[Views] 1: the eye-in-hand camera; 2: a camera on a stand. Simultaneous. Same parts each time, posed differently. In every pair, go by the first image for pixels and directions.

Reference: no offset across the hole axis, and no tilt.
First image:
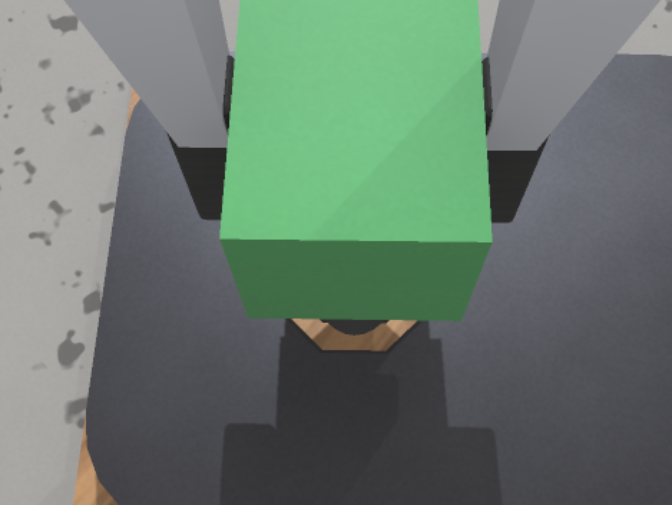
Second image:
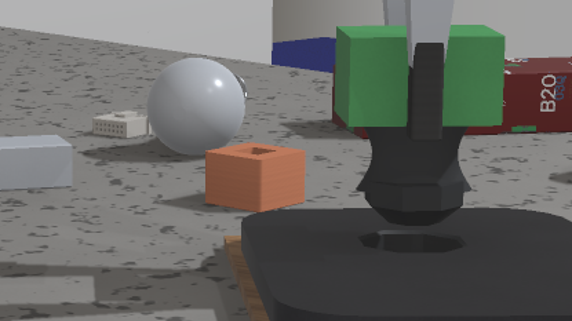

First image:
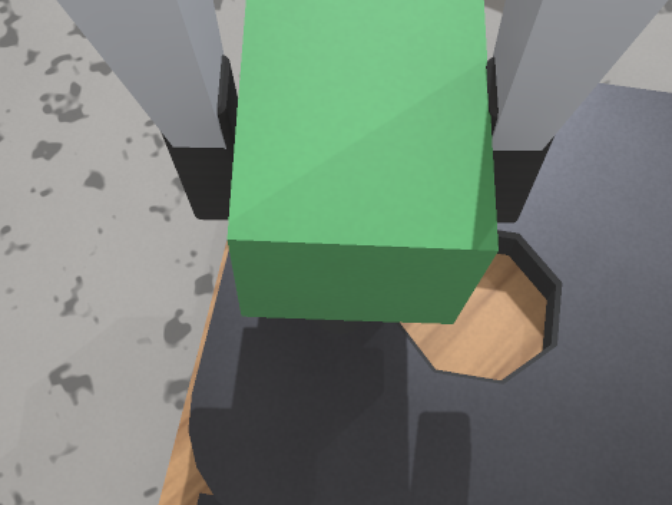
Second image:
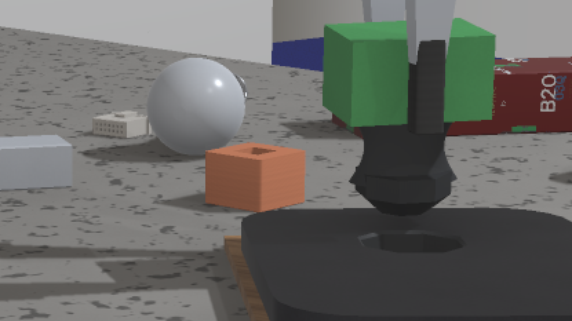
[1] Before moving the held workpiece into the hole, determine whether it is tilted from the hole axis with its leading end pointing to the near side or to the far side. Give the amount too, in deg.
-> 0°
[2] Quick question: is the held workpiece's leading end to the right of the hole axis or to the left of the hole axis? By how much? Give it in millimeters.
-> 24.1 mm left
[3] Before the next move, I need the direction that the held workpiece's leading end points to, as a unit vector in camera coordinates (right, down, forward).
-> [-0.06, 0.36, 0.93]

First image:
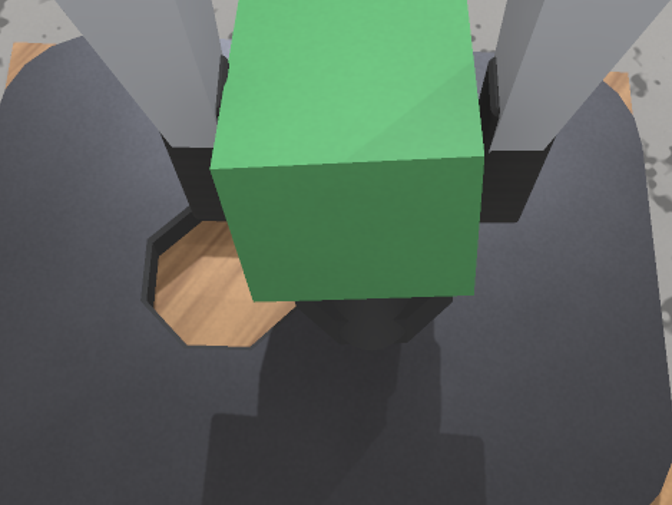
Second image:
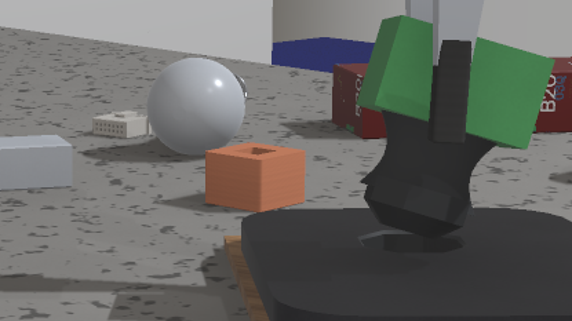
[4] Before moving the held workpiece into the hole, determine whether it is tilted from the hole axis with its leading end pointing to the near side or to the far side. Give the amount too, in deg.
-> 17° to the near side
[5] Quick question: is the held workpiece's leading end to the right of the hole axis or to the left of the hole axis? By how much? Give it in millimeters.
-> 25.8 mm right
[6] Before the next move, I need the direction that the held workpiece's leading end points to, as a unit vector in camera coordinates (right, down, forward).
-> [0.09, 0.58, 0.81]

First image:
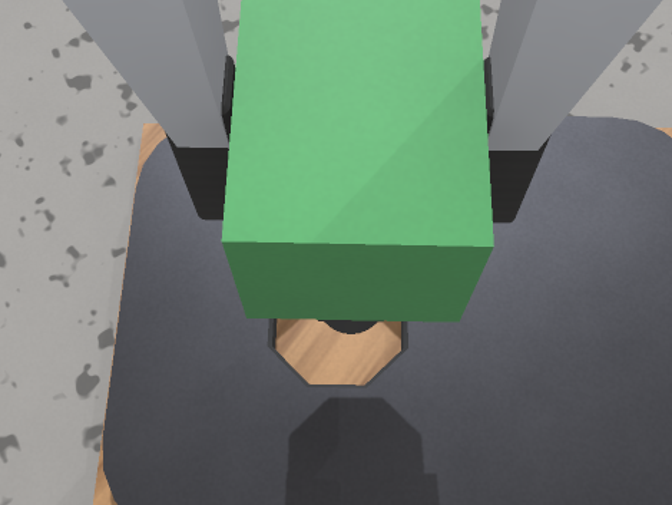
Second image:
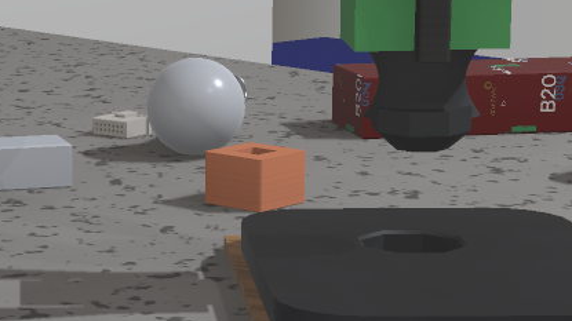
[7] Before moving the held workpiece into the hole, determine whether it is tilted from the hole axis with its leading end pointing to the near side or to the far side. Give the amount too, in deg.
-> 1° to the far side
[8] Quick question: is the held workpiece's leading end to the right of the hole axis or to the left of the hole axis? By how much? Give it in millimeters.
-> 2.5 mm right
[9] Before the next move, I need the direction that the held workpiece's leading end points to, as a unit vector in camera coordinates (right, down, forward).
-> [-0.01, 0.36, 0.93]
